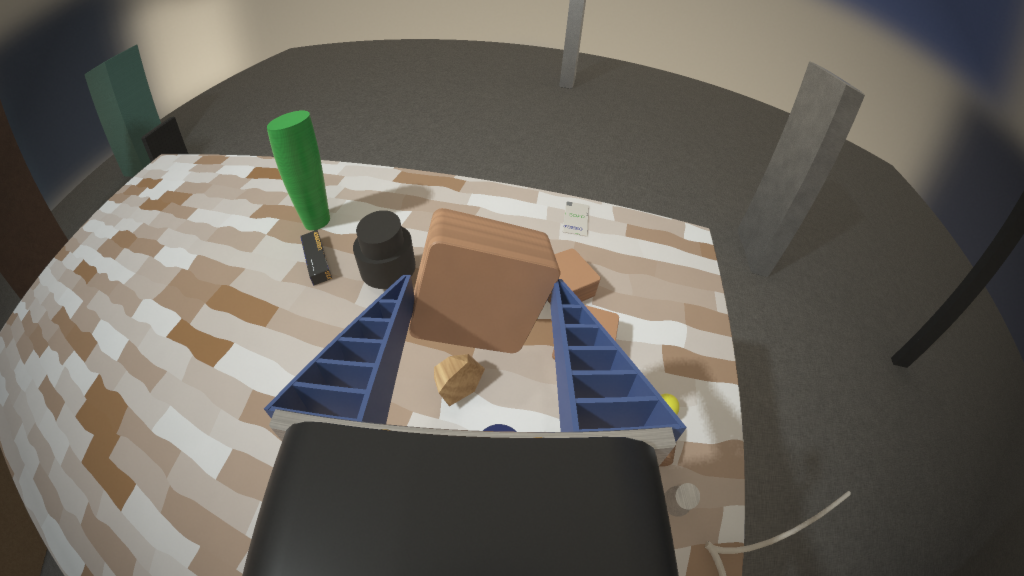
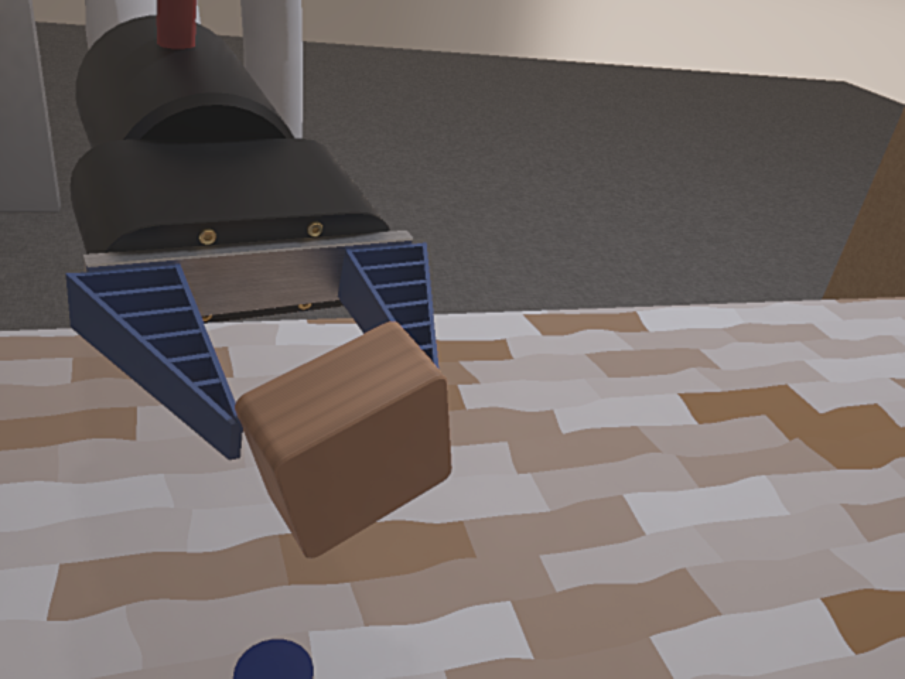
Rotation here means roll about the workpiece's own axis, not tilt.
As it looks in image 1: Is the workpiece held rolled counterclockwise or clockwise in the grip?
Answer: clockwise
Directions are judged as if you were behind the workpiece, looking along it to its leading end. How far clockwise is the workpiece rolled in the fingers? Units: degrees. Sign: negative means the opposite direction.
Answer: 17.7
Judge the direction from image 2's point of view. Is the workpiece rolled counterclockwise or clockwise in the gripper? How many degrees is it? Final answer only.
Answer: counterclockwise, 17.7°
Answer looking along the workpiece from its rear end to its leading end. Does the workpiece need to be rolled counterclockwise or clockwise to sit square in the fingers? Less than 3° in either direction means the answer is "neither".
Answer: counterclockwise
